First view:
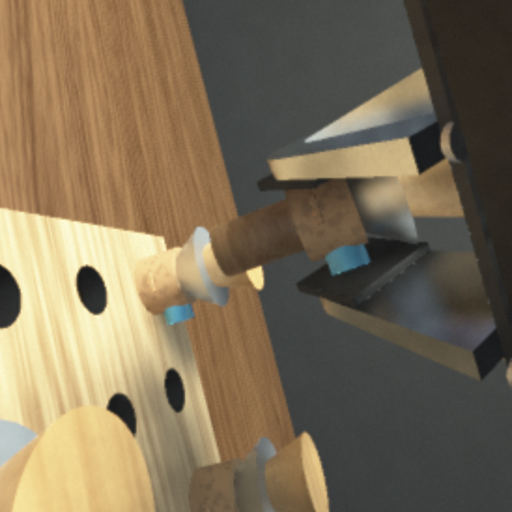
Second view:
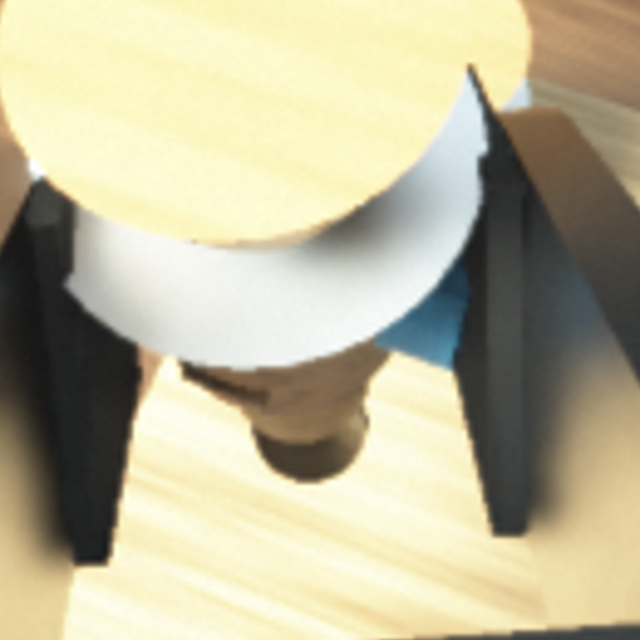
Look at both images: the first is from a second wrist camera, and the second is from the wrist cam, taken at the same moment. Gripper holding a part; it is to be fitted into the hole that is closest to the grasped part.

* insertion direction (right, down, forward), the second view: [0.02, 0.54, 0.84]
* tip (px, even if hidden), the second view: (300, 371)
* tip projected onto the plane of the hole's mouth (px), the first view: (82, 298)
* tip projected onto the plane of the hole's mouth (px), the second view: (311, 471)
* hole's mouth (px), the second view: (309, 423)
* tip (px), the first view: (220, 252)
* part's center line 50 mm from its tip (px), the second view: (243, 78)
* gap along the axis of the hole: 37.9 mm
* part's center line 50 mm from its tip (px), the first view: (426, 175)
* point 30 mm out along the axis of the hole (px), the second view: (301, 339)

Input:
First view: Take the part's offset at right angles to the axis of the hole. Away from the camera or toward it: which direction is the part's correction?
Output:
Away from the camera.

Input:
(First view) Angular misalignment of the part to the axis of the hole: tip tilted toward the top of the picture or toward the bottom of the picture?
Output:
down
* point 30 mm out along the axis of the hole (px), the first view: (195, 254)
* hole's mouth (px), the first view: (92, 289)

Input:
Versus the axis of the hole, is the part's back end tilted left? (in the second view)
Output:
yes

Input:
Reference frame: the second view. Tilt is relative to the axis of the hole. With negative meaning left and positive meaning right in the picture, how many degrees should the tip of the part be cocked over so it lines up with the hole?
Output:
-1.6°
